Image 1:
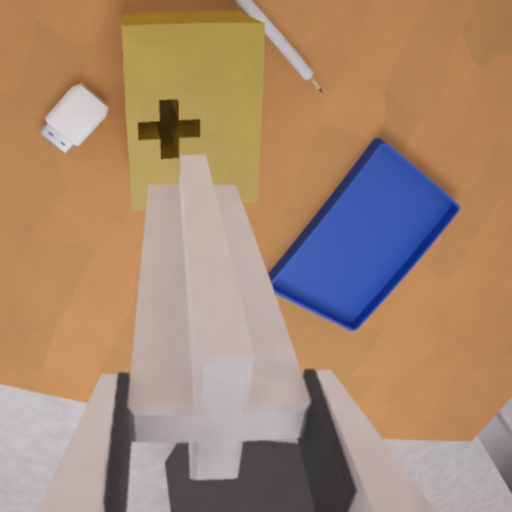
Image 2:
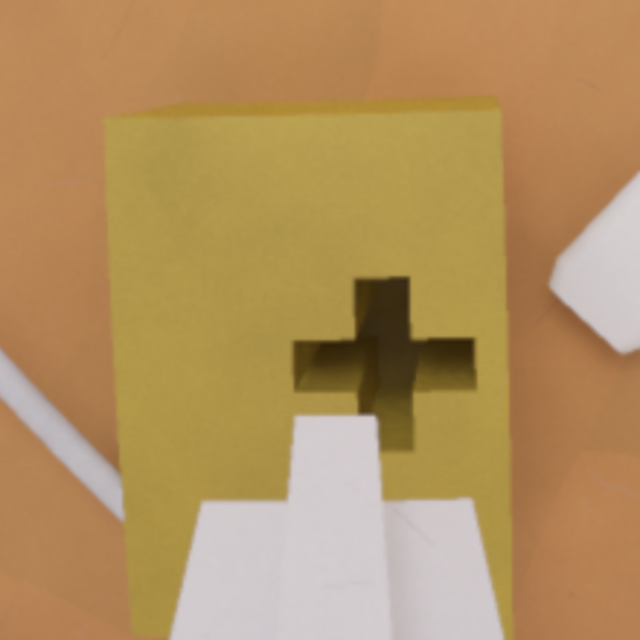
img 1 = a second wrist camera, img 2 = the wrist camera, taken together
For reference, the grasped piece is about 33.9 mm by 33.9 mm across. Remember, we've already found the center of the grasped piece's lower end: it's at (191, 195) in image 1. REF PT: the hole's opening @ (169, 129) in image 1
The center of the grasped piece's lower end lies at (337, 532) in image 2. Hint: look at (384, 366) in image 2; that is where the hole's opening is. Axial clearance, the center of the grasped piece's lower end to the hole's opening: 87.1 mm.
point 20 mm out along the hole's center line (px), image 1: (173, 142)
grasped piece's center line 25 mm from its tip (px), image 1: (195, 220)
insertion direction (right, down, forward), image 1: [-0.10, -0.48, 0.87]
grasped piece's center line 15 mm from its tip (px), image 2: (337, 585)
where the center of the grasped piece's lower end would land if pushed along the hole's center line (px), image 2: (384, 376)
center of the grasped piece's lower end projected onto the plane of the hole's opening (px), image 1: (169, 126)
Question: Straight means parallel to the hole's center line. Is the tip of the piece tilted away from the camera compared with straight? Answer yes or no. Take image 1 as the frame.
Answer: yes
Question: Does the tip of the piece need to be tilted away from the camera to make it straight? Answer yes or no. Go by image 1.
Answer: no
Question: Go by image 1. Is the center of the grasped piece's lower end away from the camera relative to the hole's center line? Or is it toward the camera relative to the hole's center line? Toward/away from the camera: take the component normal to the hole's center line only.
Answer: toward
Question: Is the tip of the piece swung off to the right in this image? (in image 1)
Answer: Yes.
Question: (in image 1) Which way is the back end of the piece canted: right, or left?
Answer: It's canted left.
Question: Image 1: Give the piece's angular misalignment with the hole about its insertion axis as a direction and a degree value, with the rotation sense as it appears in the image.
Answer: clockwise 1.6 deg
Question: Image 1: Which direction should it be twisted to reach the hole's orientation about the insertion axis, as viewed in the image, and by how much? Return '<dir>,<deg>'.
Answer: counterclockwise,1.6
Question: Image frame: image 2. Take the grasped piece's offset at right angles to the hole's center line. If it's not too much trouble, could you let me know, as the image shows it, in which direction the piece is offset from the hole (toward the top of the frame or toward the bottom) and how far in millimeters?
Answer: Toward the bottom of the frame, 2.0 mm
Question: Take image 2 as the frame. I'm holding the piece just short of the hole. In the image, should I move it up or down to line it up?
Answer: up
